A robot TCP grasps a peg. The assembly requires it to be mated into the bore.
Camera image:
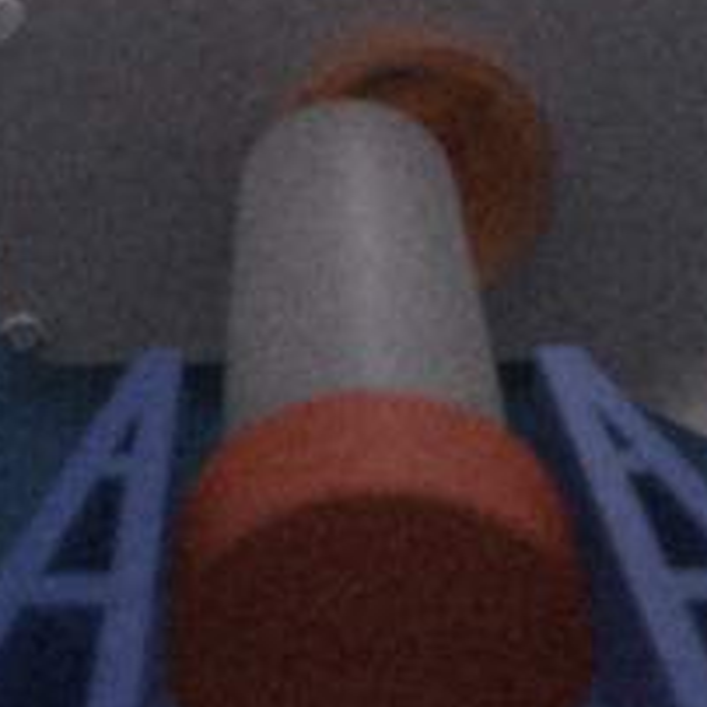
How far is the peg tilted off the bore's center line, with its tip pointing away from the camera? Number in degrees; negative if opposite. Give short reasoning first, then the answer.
If it were straight, the peg would be seen about 25° from end-on
It's seen about 28° from end-on
Its tail end leans 28 - 25 = 3° further from the camera, so its tip points nearer to the camera
Final answer: -3

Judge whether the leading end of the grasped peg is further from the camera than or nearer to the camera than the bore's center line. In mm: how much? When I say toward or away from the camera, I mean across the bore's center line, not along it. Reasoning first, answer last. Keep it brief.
Tip at (345, 190), bore at (415, 183)
Gap along the axis ≈ 2.6 mm
Pushed straight in, it lands at (344, 182)
Its miss has a component of 11.7 px nearer to the camera
Scale that way ≈ 7.18 px/mm
Offset = 11.7 / 7.18 = 1.6 mm
Final answer: nearer, 1.6 mm

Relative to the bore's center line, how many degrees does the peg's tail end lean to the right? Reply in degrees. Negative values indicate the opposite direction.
-1

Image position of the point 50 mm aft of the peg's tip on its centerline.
(363, 440)

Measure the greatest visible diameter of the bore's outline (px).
240 px

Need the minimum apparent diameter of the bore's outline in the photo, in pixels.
217 px

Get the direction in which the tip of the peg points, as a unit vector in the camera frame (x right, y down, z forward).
[0.03, -0.35, 0.94]

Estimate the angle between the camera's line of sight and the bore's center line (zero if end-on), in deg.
25°

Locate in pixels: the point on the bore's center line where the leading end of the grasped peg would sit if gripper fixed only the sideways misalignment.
(417, 191)
